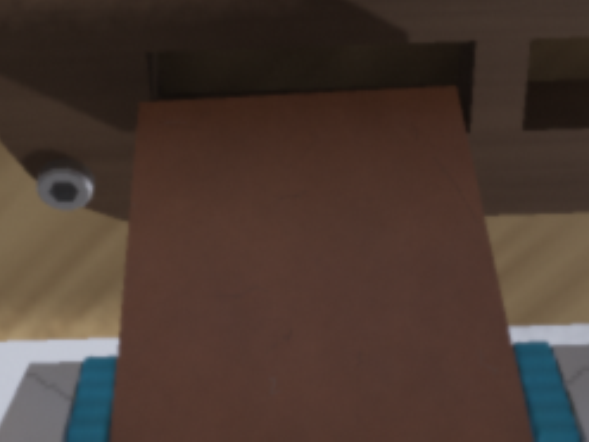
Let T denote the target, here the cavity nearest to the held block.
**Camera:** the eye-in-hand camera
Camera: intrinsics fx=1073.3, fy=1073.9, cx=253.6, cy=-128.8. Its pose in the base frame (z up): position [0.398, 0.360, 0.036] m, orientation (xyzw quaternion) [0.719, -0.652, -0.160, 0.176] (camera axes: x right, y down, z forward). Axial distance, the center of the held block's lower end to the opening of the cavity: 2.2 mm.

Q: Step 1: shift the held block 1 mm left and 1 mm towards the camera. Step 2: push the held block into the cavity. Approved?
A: No. That move goes the wrong way. Swing the held block's back end 10° towards the camera, pivoting on its leading end. Shift the held block 1 mm right and 1 mm towards the camera. Then push it straight in.
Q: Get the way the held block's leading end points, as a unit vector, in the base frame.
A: [0.17, 0.03, -0.99]
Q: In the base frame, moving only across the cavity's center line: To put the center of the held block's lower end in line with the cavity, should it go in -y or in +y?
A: -y
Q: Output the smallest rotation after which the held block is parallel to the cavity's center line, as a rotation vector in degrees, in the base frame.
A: [-2, 10, 0]
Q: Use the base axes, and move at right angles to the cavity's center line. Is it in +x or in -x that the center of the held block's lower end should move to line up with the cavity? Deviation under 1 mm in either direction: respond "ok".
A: +x
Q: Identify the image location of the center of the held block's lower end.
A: (298, 124)
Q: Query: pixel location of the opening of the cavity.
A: (311, 93)
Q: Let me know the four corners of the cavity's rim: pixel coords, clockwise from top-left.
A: (145, 52), (476, 40), (470, 132), (155, 143)
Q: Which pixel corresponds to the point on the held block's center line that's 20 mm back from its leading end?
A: (315, 383)
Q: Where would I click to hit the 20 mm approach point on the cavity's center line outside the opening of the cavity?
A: (326, 305)
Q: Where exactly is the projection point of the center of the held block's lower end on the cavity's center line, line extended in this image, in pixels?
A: (312, 112)
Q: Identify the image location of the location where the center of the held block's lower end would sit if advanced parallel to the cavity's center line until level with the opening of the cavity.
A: (297, 105)
